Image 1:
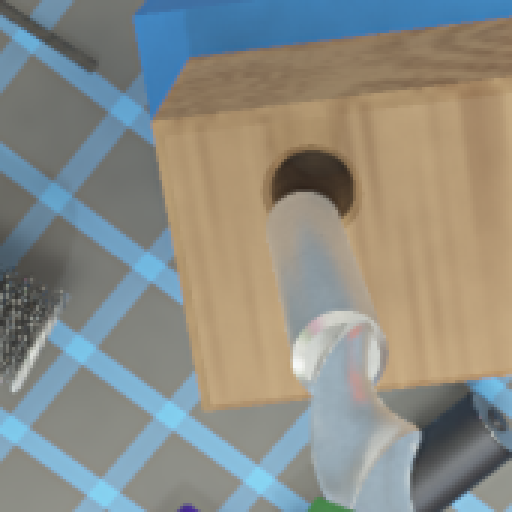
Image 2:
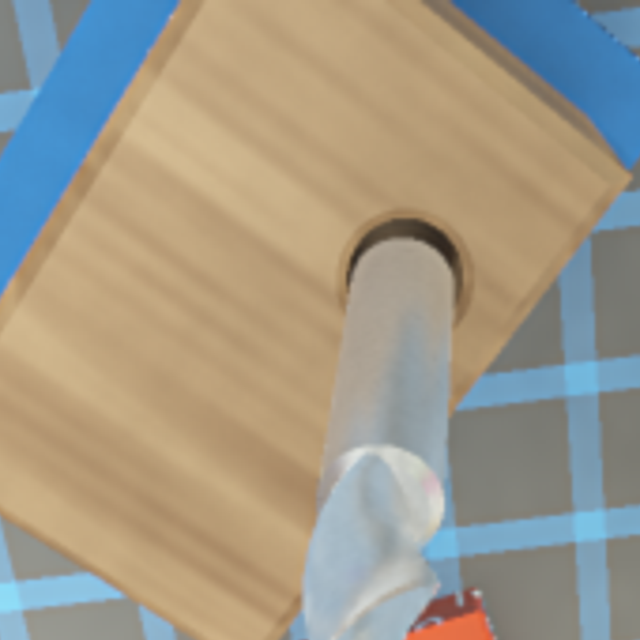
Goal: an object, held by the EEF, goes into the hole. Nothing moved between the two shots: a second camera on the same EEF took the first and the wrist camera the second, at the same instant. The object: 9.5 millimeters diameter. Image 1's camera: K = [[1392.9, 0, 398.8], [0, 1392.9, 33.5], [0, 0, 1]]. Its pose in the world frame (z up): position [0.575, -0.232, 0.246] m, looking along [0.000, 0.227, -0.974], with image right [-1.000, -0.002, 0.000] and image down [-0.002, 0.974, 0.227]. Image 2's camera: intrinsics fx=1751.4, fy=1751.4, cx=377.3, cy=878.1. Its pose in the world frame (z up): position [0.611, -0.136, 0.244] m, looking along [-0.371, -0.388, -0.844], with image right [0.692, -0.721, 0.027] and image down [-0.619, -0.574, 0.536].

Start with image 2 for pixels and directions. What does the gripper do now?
Tilt the object's back end 5° right and 8° up in the image, pivoting on its leading end. Shift the object 1.5 mm down in the image. Then slide it straight in.
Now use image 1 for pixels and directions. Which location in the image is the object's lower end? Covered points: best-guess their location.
(303, 224)
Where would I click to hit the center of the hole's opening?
(312, 192)
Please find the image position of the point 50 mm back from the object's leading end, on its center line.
(352, 395)
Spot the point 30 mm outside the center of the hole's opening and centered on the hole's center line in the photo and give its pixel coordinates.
(296, 283)
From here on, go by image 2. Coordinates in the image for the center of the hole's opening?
(405, 281)
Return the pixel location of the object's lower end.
(402, 285)
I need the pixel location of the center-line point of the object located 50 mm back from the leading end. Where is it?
(373, 566)
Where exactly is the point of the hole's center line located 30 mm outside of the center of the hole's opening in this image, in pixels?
(420, 372)
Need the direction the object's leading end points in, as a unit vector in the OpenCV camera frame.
[0.05, -0.65, 0.76]
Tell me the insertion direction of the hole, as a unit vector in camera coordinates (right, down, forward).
[-0.03, -0.54, 0.84]
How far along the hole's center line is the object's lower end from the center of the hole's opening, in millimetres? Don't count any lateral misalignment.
8.1 mm
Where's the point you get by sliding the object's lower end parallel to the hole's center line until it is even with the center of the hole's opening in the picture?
(399, 264)
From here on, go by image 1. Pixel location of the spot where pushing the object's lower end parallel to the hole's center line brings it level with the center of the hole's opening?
(307, 203)
